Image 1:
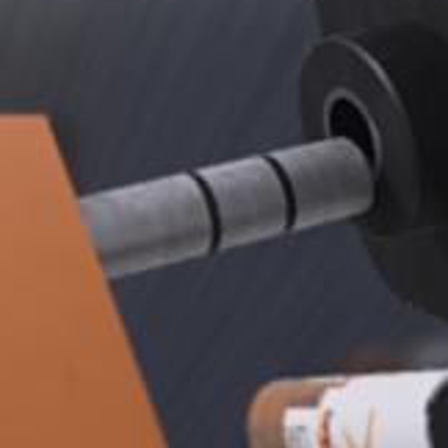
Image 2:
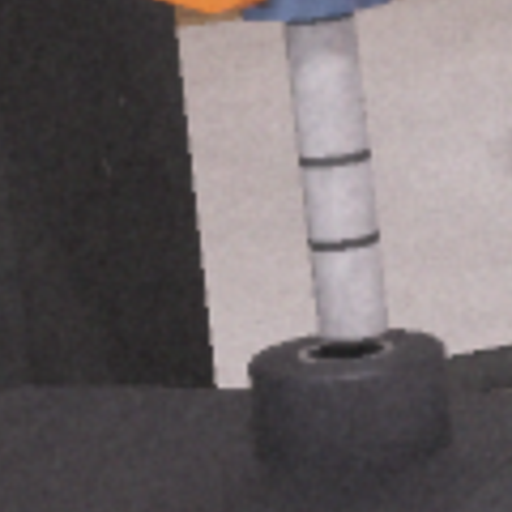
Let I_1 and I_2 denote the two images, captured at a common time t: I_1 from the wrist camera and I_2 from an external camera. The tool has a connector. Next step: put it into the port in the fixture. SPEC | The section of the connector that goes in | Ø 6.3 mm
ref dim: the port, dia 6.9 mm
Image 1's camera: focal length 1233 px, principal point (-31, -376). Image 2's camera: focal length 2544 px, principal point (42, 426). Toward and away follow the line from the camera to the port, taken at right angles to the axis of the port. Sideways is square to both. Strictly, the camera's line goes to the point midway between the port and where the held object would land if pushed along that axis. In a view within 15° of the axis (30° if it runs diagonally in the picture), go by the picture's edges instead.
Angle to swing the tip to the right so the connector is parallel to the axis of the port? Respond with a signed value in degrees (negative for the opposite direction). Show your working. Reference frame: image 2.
Tip at (355, 341)
30 mm back along its center line: (317, 9)
If it were straight, that would be at (322, 8)
The difference has a component of 5.2 px to the left
At about 11.53 px/mm, that's 5.2 / 11.53 = 0.5 mm
Its back end leans asin(0.5 / 30) = 1° that way, so its tip points to the right
Final answer: -1
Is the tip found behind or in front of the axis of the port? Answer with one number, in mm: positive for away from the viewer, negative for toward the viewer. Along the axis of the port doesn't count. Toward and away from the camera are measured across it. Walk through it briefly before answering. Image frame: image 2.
Image 2: tip at (355, 341), port at (345, 351)
Image 1: tip at (359, 172), port at (352, 136)
Let g be the gap along the axis, d the offset away from image 2's camera, and s the offset to the right in image 2
s ≈ 0.9 mm
In image 2 it looks 0.8 mm out along the axis: 0.97 g + 0.23 d = 0.8
In image 1 it looks 3.0 mm across the axis (down is positive): 0.98 d + 0.18 s = 3.0
Solving: g = 0.1 mm, d = 2.9 mm
Final answer: 2.9
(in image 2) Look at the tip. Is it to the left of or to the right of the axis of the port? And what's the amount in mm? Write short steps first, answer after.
Tip at (355, 341), port at (345, 351)
Gap along the axis ≈ 0.2 mm
Pushed straight in, it lands at (355, 343)
Its miss has a component of 10.5 px to the right
Scale that way ≈ 11.22 px/mm
Offset = 10.5 / 11.22 = 0.9 mm
Final answer: Right, 0.9 mm
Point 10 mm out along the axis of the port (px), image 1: (258, 159)
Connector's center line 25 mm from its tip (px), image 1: (114, 232)
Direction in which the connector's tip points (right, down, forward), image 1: [0.94, -0.05, 0.34]
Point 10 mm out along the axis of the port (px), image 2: (334, 241)
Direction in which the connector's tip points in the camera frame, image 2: [0.14, 0.96, 0.25]
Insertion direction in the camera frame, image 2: [0.12, 0.96, 0.25]
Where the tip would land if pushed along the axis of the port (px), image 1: (360, 171)
